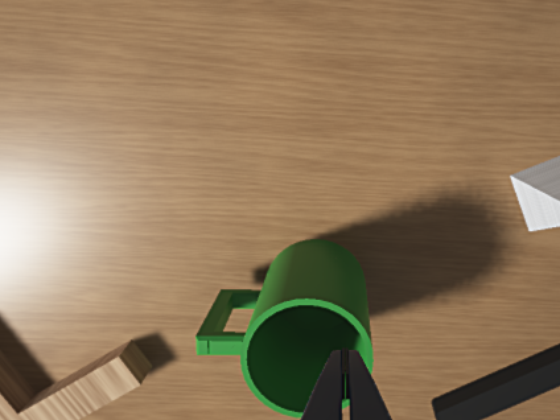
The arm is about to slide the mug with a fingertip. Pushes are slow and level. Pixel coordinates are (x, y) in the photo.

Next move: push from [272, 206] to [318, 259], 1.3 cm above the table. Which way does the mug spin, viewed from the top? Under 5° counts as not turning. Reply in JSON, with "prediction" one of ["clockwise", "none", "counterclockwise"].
{"prediction": "clockwise"}
